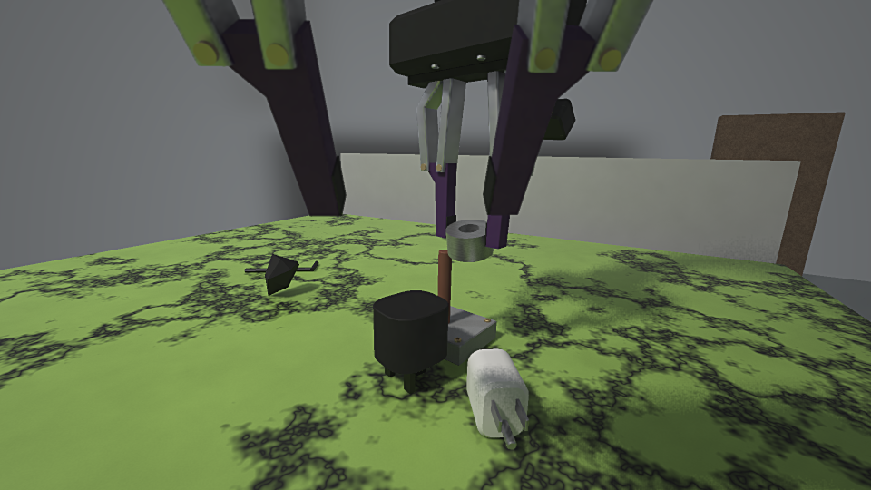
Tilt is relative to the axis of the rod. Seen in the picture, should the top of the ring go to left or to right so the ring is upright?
right

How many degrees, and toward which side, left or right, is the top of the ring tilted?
6 degrees, left

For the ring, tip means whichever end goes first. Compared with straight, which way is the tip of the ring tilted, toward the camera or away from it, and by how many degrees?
Away from the camera, 12°

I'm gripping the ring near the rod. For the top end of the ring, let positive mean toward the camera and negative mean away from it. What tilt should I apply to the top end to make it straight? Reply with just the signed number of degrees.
-12

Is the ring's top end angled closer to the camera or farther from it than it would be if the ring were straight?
It's angled closer to the camera.

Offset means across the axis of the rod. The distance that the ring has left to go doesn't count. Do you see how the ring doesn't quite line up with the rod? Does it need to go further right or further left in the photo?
It needs to go further left.

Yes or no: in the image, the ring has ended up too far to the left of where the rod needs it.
No

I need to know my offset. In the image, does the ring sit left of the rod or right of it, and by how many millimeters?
Right of it, 18 mm

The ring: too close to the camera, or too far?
Too close

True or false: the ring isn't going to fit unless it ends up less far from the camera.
False
